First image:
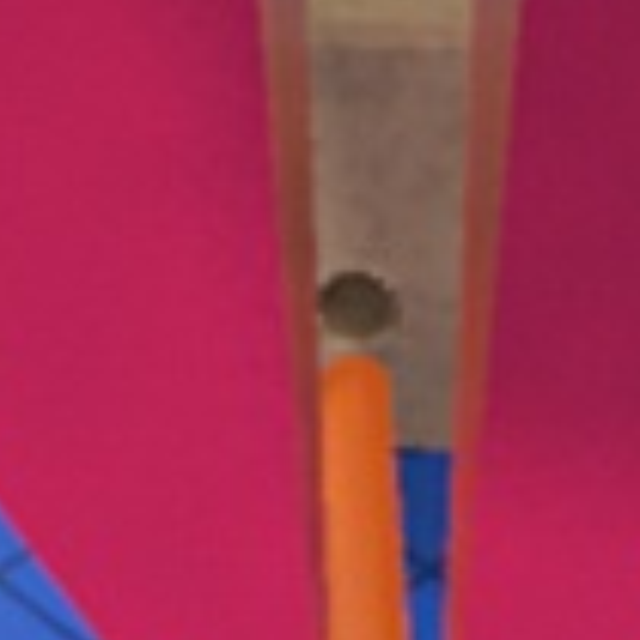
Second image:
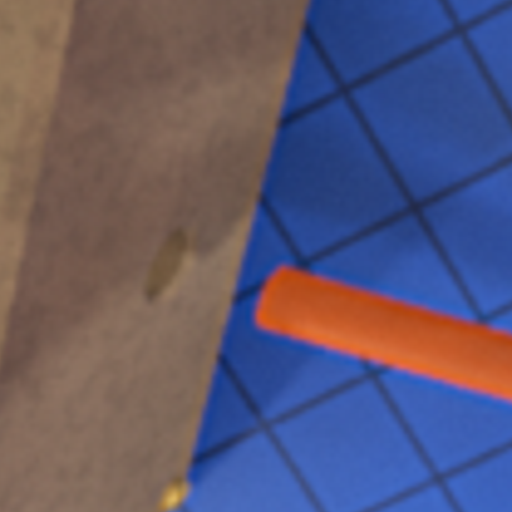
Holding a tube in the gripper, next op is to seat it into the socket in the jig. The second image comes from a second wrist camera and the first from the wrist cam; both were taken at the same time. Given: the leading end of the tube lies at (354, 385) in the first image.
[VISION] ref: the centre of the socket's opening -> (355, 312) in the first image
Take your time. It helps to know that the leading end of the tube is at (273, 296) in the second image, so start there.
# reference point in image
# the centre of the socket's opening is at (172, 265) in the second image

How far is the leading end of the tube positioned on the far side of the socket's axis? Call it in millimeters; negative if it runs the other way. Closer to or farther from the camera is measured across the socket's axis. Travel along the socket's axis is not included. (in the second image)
0.8

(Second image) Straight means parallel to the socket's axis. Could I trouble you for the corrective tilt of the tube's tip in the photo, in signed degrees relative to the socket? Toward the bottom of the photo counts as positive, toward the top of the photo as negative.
-3°

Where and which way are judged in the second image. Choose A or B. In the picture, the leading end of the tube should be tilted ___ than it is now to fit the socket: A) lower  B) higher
B
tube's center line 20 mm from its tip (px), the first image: (360, 501)
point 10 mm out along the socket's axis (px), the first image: (354, 363)
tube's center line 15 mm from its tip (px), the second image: (386, 330)
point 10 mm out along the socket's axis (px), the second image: (247, 291)
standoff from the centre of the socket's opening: 12.9 mm
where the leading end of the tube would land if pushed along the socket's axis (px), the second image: (176, 263)
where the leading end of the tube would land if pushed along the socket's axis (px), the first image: (355, 318)
